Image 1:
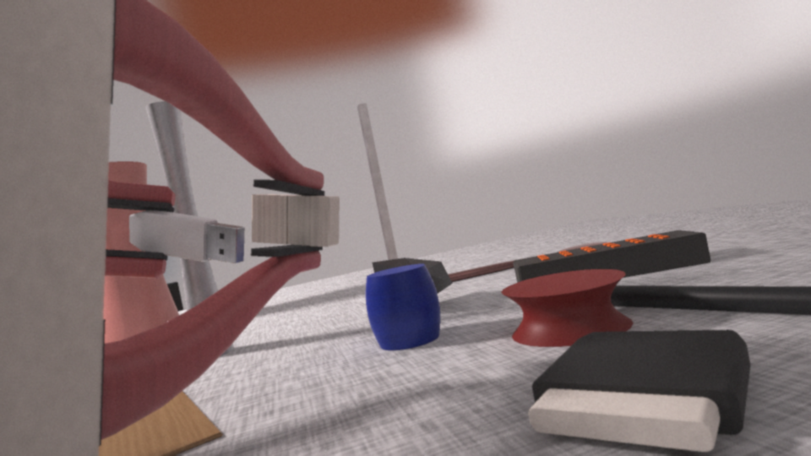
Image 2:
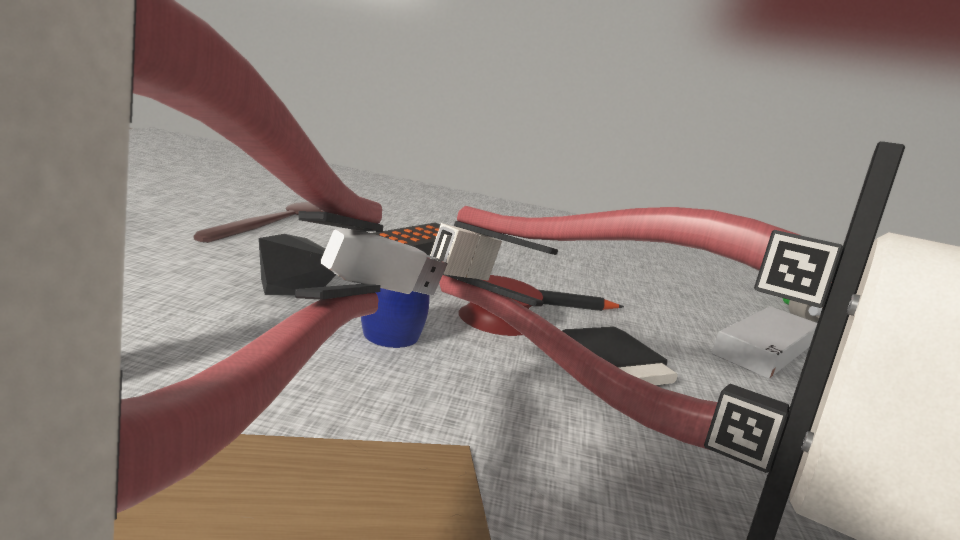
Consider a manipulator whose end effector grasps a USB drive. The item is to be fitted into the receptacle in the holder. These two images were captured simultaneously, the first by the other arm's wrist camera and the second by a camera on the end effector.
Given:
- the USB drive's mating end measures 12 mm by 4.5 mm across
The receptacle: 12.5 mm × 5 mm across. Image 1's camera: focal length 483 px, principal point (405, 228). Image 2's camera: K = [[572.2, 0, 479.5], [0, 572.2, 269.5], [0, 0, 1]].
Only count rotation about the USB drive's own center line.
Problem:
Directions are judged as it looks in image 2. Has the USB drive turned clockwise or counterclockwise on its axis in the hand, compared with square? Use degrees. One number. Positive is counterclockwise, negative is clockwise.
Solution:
-20
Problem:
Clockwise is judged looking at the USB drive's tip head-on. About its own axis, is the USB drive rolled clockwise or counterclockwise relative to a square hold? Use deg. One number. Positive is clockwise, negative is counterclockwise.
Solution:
-20
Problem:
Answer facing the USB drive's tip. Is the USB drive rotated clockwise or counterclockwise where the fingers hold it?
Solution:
Counterclockwise
